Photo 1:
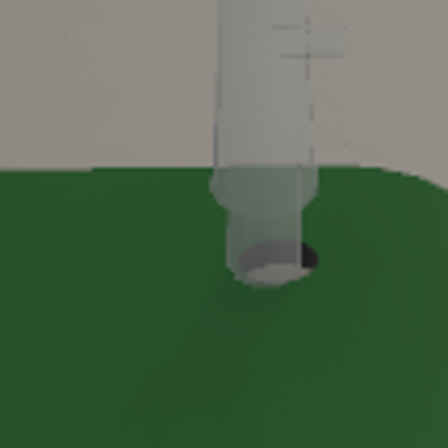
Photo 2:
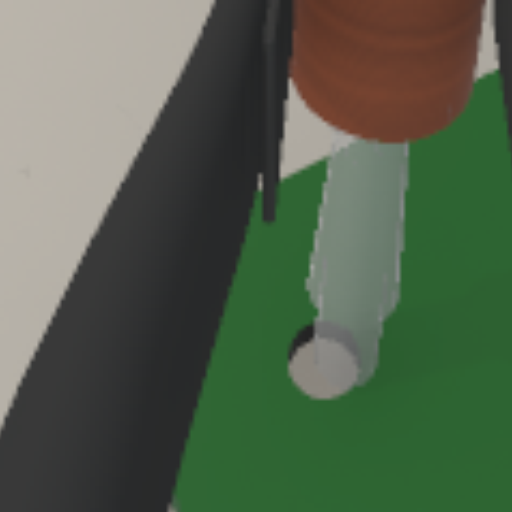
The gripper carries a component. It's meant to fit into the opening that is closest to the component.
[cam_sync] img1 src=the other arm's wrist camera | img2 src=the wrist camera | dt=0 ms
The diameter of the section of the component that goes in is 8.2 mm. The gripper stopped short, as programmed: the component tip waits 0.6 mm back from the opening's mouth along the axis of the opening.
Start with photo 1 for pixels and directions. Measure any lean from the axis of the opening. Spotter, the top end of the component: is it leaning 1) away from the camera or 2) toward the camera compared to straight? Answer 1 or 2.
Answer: 2
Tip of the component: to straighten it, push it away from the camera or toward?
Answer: Toward
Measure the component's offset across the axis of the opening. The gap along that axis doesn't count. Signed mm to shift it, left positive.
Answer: -1.5 mm
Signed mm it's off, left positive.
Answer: 1.5 mm
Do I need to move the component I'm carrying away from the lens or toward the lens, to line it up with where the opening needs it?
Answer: I need to move it away from the lens.
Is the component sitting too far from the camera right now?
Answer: No
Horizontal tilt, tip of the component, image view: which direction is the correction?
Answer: Right
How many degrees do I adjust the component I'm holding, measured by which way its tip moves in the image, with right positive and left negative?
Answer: 2°
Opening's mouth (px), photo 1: (277, 260)
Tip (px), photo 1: (264, 266)
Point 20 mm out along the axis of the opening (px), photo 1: (269, 104)
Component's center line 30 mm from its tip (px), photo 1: (263, 38)
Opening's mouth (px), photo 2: (324, 358)
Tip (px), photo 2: (344, 356)
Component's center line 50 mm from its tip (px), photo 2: (386, 19)
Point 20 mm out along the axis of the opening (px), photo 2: (330, 242)
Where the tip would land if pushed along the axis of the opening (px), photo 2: (344, 360)
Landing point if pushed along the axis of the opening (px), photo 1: (265, 270)
